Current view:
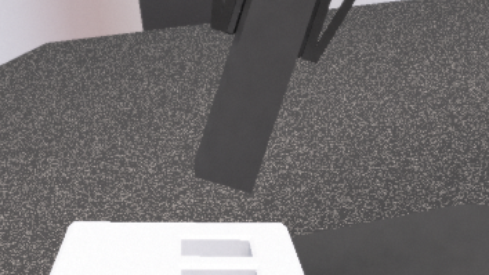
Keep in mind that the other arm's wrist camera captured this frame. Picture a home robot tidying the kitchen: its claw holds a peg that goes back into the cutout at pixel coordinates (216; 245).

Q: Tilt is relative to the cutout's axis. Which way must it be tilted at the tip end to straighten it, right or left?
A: right
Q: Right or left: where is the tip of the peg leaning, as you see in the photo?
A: left
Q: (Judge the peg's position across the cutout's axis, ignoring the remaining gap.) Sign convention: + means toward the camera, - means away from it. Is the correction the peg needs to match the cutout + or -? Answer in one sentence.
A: The correction is +.
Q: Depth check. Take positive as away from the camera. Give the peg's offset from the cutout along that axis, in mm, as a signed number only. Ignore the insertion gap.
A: +37
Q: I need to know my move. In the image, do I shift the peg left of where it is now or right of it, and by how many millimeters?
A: Left of it, 1 mm
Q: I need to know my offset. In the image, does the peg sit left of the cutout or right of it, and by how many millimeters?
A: Right of it, 1 mm
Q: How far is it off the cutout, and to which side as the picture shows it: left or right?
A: 1 mm to the right
